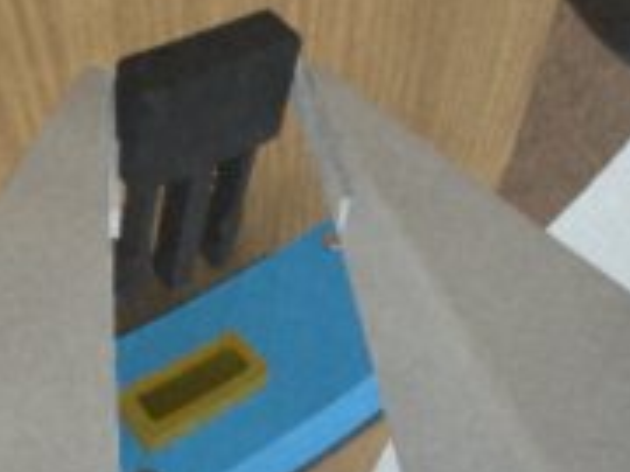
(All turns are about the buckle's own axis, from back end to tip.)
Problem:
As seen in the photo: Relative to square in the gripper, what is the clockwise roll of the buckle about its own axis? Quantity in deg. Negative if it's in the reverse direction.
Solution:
-28
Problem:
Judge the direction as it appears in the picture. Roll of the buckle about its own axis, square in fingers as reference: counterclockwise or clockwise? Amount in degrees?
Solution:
counterclockwise, 28 deg
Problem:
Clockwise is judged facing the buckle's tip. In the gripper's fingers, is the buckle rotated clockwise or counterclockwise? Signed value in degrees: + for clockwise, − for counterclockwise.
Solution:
28
